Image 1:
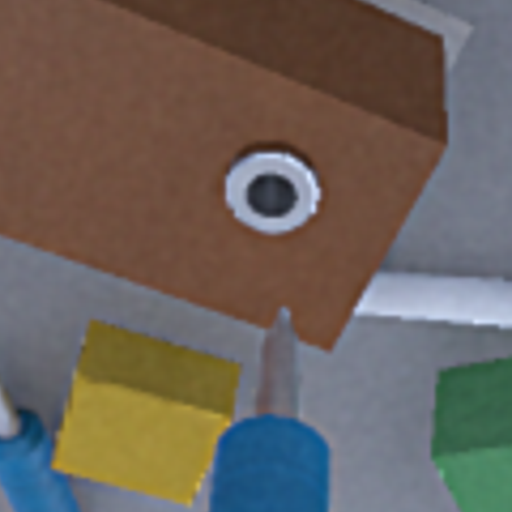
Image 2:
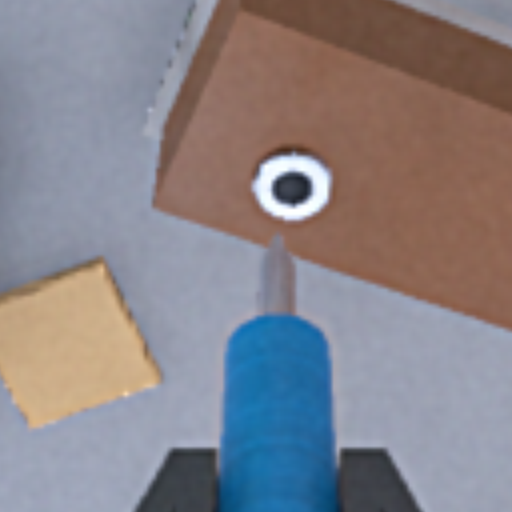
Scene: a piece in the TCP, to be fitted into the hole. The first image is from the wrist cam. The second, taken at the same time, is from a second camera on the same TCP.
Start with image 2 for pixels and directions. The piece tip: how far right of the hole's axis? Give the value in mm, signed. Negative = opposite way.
-2.1

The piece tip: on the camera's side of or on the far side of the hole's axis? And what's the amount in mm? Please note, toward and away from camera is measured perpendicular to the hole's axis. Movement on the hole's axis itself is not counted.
Camera's side, 3.3 mm

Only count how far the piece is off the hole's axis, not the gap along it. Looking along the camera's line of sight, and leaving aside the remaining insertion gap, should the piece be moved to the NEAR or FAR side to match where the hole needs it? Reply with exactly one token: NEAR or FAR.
FAR

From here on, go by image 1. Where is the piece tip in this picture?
(284, 310)

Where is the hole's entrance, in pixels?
(271, 195)

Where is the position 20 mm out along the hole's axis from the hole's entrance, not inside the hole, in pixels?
(261, 311)

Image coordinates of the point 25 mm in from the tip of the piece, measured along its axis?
(271, 477)

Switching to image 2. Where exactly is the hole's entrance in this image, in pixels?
(292, 189)

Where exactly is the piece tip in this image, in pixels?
(277, 236)

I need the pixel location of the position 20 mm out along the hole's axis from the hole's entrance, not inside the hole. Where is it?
(294, 278)

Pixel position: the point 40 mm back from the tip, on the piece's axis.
(278, 471)

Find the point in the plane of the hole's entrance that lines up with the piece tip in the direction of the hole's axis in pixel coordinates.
(276, 168)

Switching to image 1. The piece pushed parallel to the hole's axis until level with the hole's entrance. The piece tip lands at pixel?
(290, 220)

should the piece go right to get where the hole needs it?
no

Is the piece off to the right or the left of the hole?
It's off to the right.
